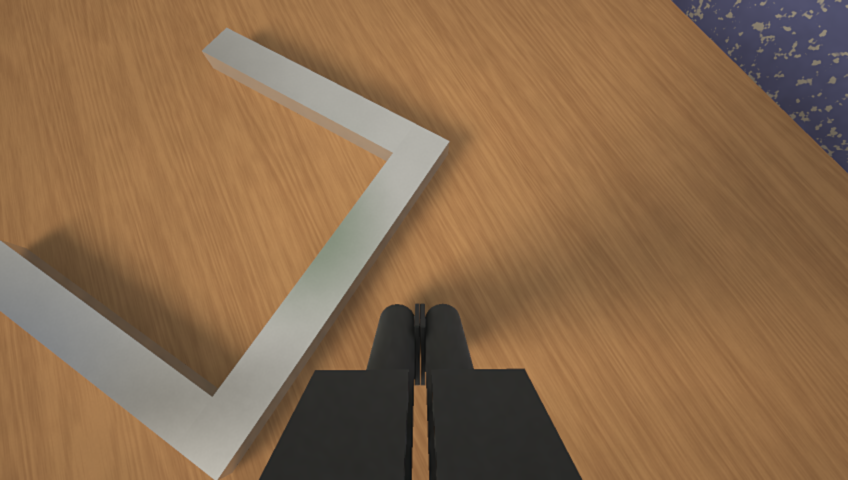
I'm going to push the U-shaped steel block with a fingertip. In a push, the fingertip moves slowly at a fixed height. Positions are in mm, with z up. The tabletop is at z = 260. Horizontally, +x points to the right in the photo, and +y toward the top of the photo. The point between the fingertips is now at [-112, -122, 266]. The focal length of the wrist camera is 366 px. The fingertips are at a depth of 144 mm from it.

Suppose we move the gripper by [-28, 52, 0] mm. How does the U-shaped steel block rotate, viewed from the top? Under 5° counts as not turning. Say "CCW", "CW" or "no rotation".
CCW

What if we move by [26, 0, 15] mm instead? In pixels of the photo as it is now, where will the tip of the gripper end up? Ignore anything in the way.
[494, 325]
